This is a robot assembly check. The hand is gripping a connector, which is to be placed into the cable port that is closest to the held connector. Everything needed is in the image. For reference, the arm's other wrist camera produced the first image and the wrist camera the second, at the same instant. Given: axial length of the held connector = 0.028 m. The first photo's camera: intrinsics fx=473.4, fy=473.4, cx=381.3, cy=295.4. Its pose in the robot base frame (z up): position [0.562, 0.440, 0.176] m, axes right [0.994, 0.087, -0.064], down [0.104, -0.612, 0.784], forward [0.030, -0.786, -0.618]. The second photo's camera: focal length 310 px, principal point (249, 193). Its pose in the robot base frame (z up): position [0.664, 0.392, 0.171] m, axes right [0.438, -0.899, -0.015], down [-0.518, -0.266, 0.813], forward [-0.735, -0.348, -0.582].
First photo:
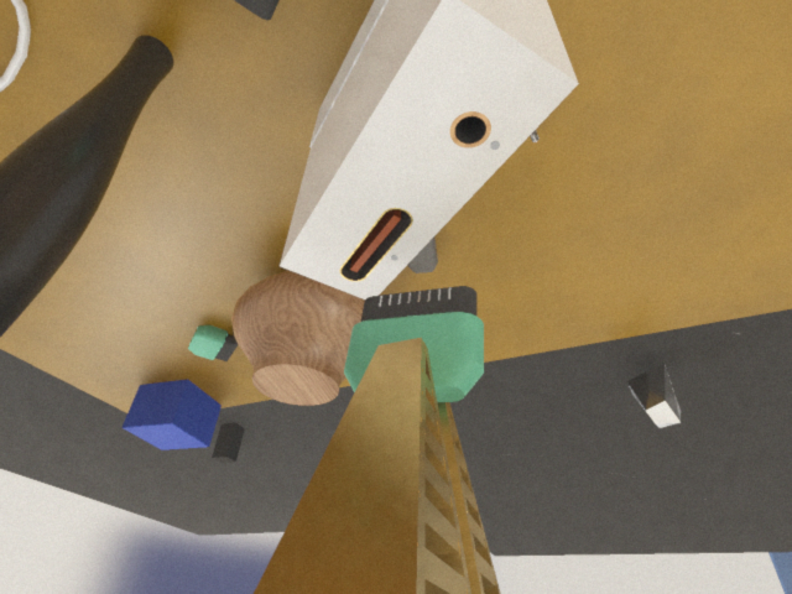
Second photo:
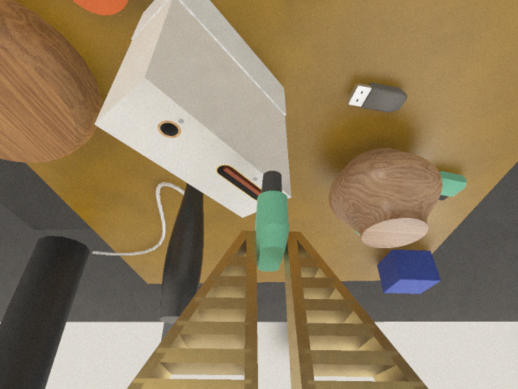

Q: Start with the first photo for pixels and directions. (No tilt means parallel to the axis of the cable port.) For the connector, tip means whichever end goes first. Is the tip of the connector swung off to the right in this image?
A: Yes.
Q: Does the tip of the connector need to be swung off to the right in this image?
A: No.
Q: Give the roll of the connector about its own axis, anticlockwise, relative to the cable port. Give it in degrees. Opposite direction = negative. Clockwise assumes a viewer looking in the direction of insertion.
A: -41
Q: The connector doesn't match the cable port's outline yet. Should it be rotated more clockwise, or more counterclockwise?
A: It should be rotated more counterclockwise.
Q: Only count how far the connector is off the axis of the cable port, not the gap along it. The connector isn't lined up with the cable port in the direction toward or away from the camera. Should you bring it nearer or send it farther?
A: Nearer
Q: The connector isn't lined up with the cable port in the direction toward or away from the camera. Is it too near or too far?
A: Too far
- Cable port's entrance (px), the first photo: (373, 247)
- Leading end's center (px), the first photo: (418, 298)
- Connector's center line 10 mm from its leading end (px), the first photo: (415, 329)
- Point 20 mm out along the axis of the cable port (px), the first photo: (367, 306)
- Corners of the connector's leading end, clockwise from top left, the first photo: (361, 296), (473, 283), (478, 300), (370, 311)
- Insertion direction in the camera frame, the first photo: [0.06, -0.78, 0.62]
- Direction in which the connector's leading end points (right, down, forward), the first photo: [0.13, -0.79, 0.60]
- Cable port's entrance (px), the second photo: (243, 184)
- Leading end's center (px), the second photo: (269, 192)
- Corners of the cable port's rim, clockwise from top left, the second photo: (213, 170), (226, 162), (271, 196), (258, 202)
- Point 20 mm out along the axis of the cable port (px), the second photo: (242, 222)
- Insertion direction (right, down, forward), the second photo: [0.02, -0.81, 0.58]
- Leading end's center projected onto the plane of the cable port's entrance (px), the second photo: (269, 170)
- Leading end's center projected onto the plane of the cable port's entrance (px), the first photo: (419, 266)
